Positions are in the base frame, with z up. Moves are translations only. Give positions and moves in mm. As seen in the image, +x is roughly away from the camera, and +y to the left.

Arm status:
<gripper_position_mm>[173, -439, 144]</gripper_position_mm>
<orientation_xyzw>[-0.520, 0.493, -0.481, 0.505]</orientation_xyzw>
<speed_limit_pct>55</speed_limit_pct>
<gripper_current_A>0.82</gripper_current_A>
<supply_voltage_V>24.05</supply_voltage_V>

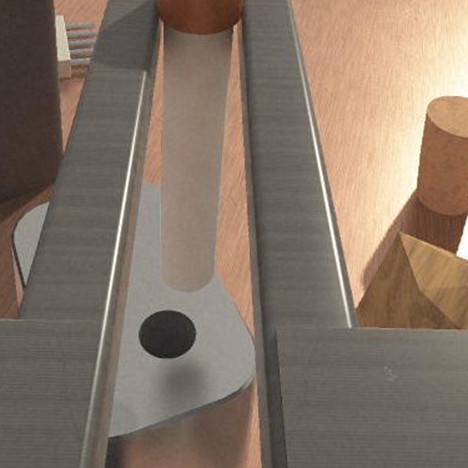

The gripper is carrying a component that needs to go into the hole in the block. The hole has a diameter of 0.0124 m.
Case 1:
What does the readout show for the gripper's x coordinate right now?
173 mm
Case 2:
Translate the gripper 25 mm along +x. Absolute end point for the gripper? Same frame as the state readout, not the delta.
[198, -439, 144]
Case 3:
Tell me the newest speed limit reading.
55%
